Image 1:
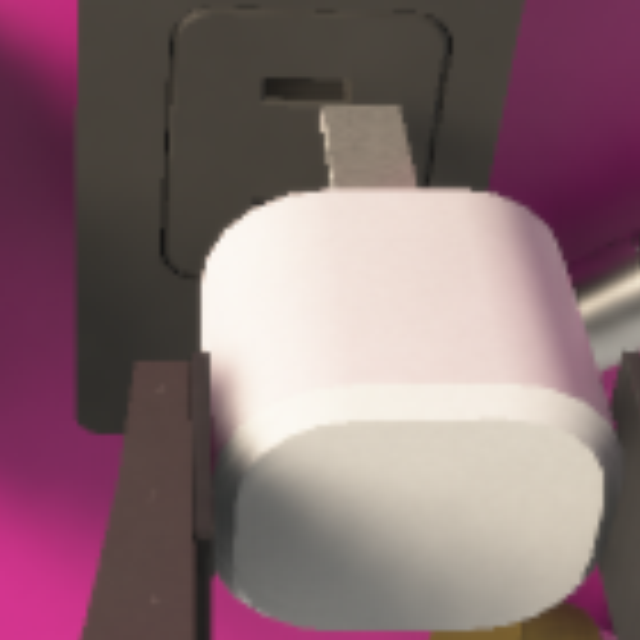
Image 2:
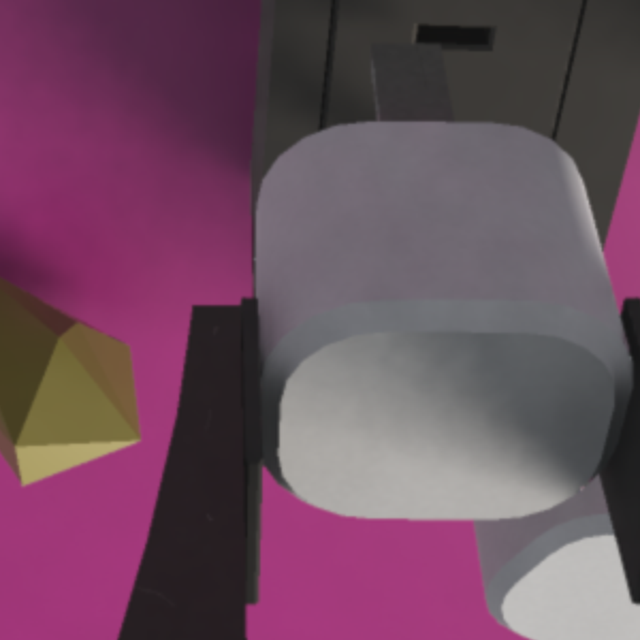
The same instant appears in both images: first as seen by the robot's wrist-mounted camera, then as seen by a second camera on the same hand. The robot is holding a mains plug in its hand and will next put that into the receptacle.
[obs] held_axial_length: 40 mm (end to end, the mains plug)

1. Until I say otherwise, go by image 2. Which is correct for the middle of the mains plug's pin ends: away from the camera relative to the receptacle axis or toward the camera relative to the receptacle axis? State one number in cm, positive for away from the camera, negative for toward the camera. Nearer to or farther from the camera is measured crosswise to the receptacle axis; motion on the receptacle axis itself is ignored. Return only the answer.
-0.13
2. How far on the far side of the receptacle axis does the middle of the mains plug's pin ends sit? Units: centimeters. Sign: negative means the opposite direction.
-0.13
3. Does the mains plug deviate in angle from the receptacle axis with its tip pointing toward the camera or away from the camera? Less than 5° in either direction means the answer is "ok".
ok
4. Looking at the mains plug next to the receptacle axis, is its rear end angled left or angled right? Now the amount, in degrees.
0°
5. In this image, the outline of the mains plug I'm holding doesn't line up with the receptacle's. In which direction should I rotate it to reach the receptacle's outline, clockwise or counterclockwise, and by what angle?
Clockwise, 2°.
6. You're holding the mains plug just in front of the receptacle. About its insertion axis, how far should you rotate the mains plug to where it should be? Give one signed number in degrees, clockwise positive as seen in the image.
+2°
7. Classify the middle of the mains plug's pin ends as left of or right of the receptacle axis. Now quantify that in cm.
Left, 0.43 cm
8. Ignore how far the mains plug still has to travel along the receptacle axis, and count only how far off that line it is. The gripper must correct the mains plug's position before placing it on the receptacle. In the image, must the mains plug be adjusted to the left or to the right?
To the right
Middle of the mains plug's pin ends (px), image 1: (354, 171)
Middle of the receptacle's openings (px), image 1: (299, 154)
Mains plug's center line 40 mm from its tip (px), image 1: (415, 529)
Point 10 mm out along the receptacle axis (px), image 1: (308, 227)
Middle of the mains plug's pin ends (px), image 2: (399, 103)
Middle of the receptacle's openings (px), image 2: (444, 93)
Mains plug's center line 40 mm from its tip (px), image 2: (443, 429)
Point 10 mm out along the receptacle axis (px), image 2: (456, 158)
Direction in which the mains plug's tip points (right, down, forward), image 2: [0.01, -0.64, 0.77]
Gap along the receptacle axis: 0.21 cm
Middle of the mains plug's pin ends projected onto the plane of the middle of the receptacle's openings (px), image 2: (397, 90)
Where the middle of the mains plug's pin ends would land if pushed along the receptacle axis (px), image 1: (351, 157)
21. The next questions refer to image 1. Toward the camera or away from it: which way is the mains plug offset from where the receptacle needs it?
Away
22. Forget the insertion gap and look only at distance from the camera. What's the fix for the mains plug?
Move it toward the camera.
